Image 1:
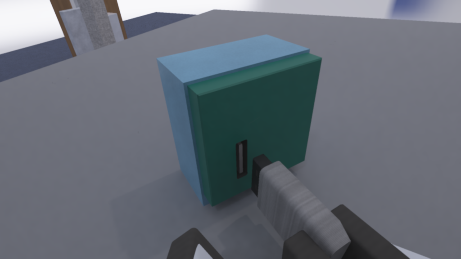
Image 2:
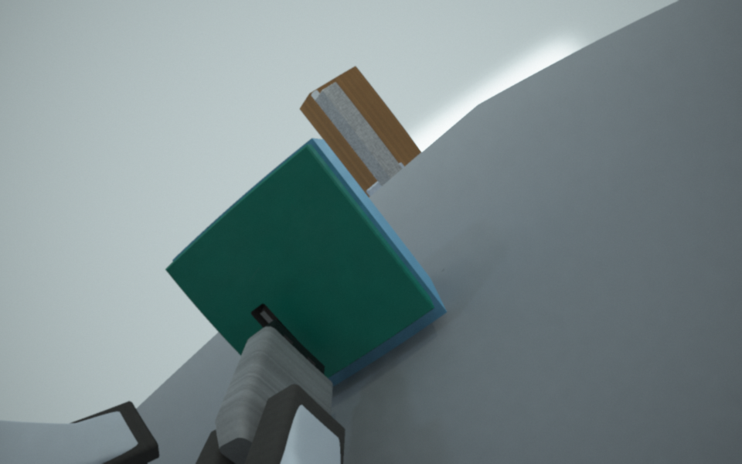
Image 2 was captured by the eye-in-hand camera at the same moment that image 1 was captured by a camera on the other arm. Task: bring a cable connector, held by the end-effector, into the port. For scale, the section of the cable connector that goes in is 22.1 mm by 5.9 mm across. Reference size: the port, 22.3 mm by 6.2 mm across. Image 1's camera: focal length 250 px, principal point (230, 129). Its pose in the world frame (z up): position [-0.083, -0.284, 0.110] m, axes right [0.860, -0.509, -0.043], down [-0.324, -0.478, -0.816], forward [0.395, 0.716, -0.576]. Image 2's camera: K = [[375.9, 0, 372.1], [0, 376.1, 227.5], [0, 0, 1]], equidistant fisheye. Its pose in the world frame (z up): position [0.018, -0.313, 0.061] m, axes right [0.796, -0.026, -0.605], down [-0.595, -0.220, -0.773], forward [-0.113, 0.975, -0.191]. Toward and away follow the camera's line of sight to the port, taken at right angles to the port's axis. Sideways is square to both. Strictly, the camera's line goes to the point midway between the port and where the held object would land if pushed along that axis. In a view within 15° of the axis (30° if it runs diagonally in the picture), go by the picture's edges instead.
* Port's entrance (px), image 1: (241, 160)
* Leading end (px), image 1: (256, 172)
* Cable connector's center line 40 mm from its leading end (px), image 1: (321, 246)
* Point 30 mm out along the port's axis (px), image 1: (284, 204)
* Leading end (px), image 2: (294, 348)
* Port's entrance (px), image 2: (280, 333)
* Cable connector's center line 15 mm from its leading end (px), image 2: (287, 379)
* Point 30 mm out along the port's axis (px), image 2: (257, 390)
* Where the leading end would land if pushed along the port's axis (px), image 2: (297, 337)
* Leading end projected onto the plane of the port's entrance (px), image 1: (248, 163)
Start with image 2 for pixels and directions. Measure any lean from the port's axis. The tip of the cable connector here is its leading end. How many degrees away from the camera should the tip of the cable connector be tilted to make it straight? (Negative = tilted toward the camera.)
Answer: 3°
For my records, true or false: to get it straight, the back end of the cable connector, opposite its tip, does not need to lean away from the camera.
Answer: True
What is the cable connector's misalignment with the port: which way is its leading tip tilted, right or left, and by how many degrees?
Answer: Left, 3 degrees
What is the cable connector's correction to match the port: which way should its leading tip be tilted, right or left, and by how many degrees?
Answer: Right, 3 degrees
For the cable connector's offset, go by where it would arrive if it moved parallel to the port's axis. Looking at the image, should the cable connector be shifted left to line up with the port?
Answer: Yes
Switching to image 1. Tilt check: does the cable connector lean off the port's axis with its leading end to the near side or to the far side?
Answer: Near side
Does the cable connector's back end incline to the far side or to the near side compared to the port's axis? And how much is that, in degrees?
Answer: Far side, 3°
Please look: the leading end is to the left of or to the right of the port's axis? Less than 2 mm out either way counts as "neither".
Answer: neither
